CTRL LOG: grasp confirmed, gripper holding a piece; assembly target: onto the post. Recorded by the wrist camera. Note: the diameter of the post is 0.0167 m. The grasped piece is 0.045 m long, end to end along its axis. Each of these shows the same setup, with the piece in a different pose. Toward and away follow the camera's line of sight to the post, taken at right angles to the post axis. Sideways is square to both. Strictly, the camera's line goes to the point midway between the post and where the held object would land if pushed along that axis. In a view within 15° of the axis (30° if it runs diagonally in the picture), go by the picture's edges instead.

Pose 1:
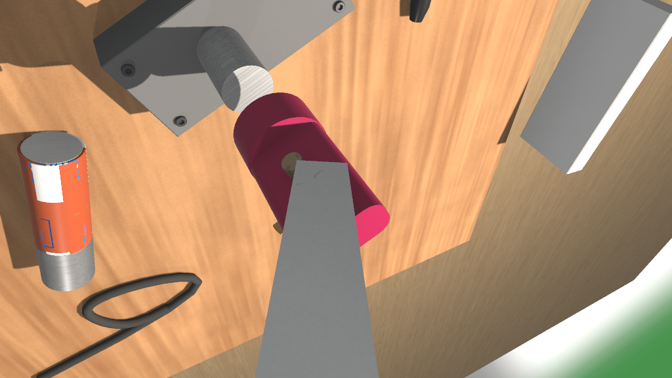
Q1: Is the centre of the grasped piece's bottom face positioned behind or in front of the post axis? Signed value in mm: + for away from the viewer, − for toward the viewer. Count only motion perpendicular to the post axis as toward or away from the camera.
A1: 0.6

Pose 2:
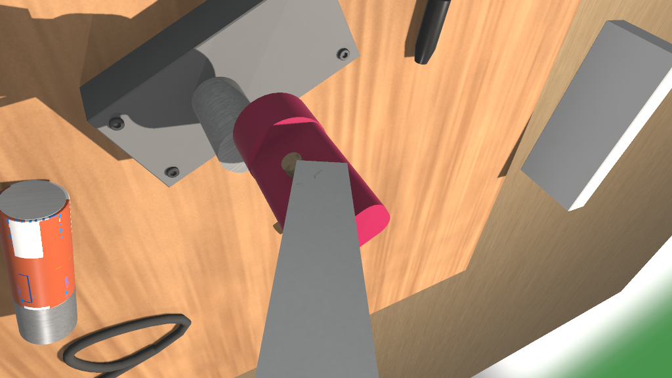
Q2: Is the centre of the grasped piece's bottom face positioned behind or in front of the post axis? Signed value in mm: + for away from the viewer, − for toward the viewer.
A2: -2.8

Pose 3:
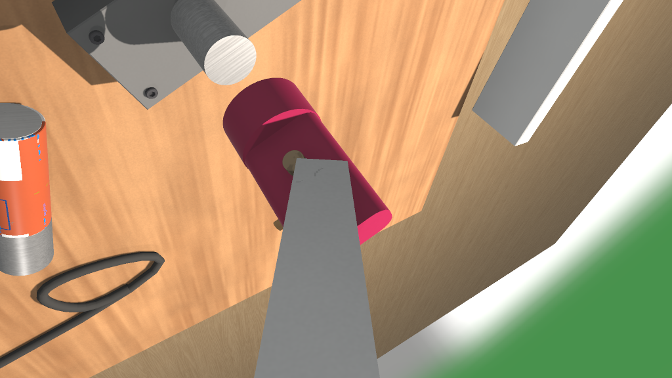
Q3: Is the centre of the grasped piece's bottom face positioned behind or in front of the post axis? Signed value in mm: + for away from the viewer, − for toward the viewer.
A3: -1.1
